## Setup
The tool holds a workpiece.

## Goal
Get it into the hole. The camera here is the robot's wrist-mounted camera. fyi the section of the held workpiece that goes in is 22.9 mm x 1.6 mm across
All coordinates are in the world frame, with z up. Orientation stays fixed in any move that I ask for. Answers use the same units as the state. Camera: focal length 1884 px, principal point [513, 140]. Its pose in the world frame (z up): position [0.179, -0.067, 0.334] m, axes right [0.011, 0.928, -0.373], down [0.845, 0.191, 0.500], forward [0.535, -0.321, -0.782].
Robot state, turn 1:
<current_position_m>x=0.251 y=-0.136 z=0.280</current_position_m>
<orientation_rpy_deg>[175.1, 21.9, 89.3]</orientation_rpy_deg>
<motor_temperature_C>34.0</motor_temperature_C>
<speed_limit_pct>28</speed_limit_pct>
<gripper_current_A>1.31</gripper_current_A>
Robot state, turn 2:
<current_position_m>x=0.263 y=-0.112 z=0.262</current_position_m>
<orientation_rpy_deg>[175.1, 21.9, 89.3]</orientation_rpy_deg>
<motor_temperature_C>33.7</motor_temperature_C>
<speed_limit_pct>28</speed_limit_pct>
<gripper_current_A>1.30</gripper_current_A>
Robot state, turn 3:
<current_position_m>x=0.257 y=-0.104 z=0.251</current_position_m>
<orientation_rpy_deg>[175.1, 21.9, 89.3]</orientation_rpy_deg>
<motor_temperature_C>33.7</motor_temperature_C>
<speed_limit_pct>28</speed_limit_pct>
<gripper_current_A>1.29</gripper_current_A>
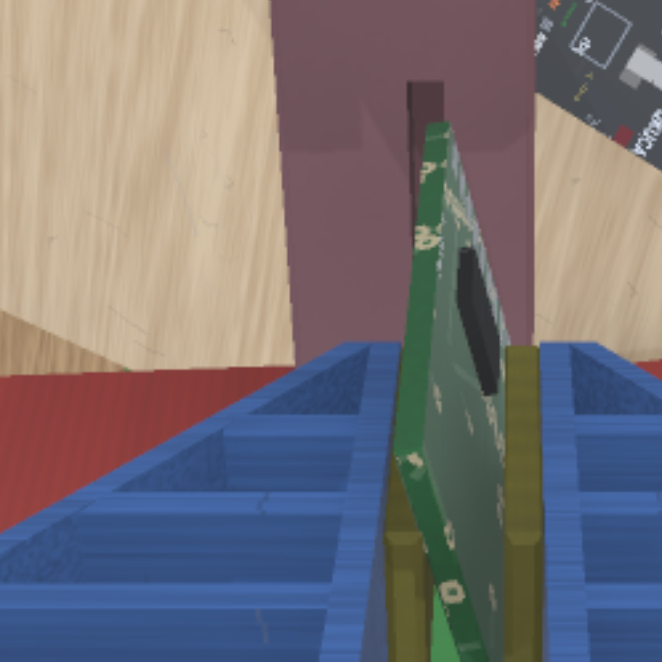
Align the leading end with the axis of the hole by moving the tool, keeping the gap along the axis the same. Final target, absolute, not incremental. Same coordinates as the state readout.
x=0.258 y=-0.107 z=0.252
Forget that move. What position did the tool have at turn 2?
x=0.263 y=-0.112 z=0.262
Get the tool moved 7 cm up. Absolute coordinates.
x=0.257 y=-0.104 z=0.321
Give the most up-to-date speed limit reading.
28%
